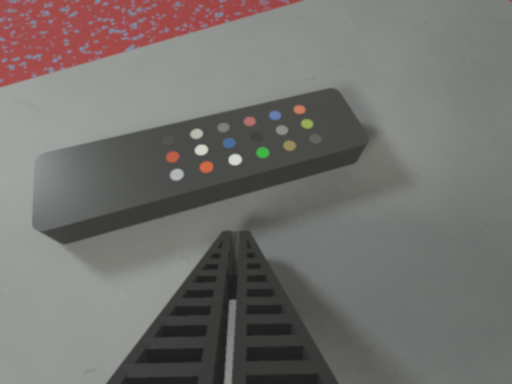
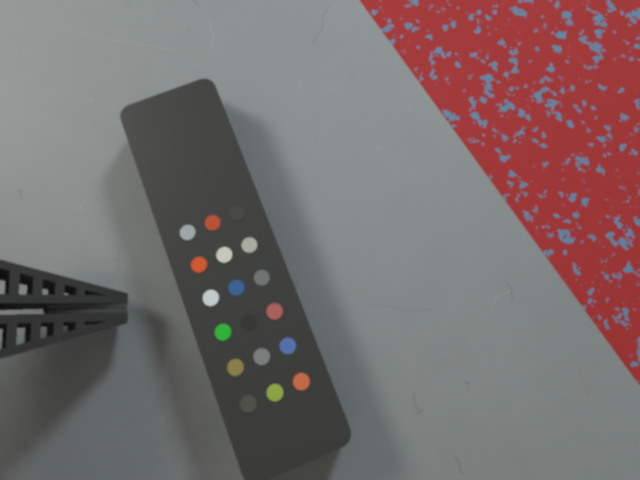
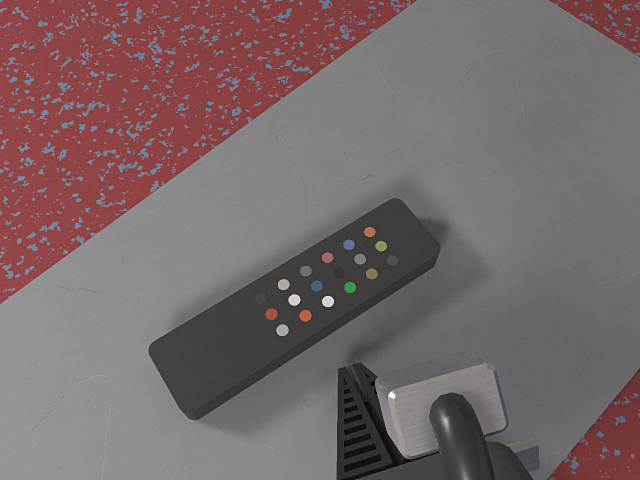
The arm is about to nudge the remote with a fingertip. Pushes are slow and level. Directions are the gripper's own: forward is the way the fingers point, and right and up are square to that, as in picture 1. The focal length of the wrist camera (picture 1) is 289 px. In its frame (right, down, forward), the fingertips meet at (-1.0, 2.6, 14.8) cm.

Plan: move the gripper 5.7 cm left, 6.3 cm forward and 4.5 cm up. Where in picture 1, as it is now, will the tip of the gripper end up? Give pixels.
(148, 126)

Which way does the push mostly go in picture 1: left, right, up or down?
up

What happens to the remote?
It slides, and turns clockwise by about 35° (seen from above).

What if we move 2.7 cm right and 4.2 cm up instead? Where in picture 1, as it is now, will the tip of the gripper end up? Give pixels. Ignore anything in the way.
(294, 164)
